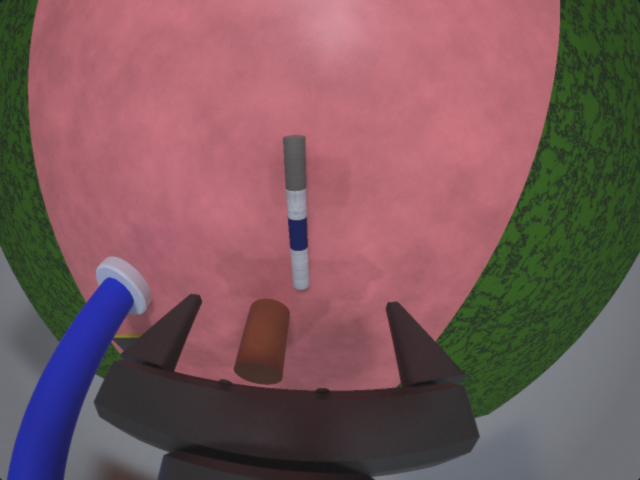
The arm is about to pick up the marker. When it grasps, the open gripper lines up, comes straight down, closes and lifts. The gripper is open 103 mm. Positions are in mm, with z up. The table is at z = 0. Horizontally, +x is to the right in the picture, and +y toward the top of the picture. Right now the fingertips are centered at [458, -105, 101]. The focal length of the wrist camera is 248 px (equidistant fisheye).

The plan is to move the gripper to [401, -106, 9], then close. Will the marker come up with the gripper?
No.

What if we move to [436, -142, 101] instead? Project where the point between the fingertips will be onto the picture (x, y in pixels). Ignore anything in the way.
[260, 342]

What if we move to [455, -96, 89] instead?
[284, 278]

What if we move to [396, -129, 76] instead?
[210, 298]

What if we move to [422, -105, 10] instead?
[259, 222]

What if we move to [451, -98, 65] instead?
[283, 255]

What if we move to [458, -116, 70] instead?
[296, 283]

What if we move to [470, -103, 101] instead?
[311, 303]

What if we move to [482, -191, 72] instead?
[329, 348]
